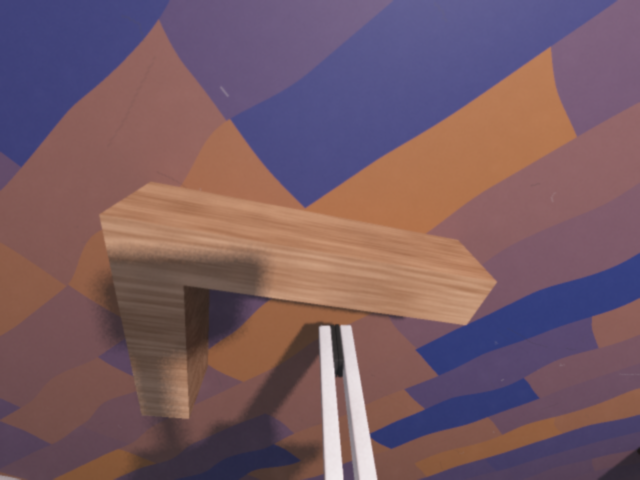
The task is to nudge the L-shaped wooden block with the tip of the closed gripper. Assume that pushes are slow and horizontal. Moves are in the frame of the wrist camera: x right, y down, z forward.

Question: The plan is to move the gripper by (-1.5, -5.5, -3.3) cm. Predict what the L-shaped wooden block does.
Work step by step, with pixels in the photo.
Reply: The push goes from (334, 332) to (301, 219).
In the photo, it goes mostly up.
The center of mass is at (249, 290).
The push's line passes right of the center of mass.
Pushing up, right of the center of mass, turns it counterclockwise.
Answer: It slides, and turns counterclockwise by about 20° (seen from above).
